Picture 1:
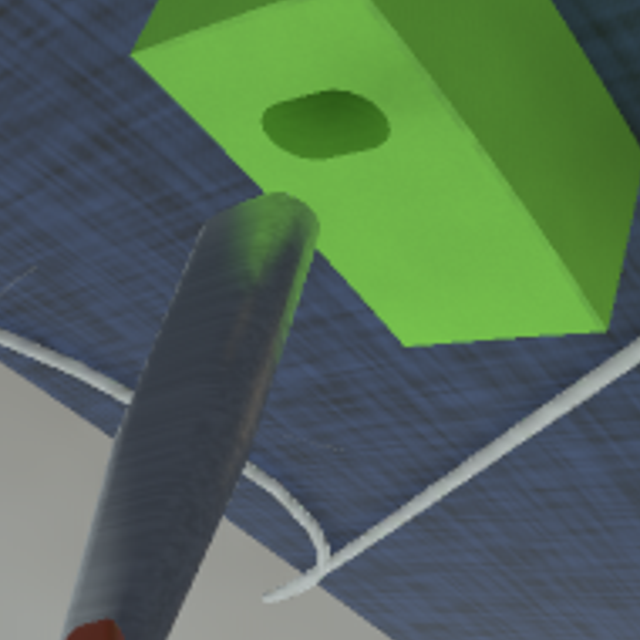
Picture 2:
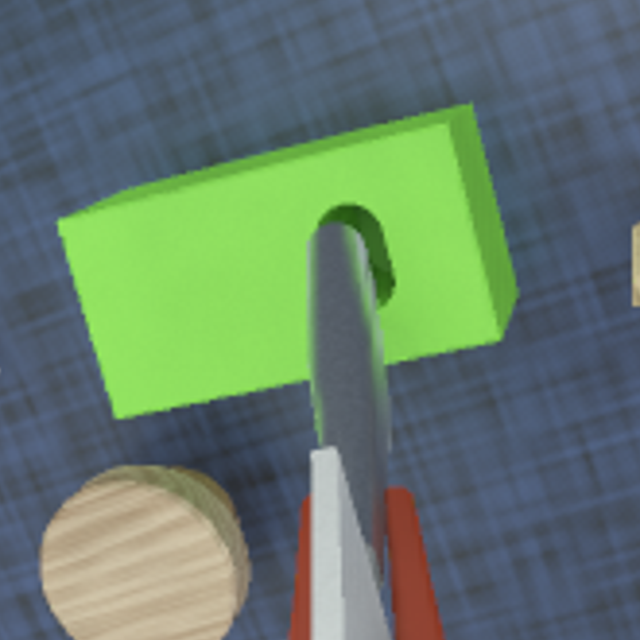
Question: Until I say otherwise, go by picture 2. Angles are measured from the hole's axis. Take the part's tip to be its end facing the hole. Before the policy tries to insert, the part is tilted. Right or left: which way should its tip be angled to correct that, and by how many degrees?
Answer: Right, 13 degrees
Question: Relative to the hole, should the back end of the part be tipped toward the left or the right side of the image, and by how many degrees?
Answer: Toward the left side, 13 degrees
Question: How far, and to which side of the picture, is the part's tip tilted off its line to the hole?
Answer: 13° to the left
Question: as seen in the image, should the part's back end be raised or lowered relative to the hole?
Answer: it should be raised.
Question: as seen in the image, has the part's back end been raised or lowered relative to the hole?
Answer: it's been lowered.
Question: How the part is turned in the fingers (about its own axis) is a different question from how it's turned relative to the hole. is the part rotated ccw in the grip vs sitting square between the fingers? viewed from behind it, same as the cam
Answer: yes
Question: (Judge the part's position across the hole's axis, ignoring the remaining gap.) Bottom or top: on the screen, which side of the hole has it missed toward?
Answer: top
